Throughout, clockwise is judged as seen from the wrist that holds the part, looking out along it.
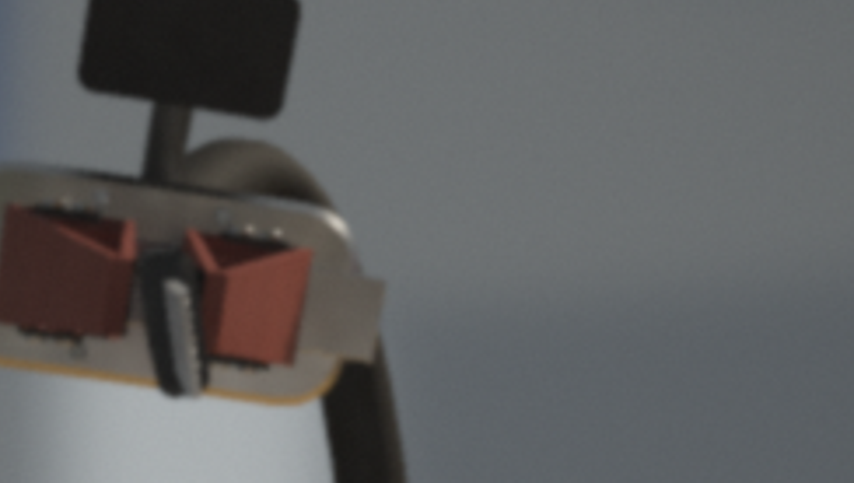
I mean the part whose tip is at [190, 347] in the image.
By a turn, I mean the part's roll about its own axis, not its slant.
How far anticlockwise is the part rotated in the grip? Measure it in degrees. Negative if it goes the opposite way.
-17

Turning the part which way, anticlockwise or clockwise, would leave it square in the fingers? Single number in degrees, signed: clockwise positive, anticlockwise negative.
-17
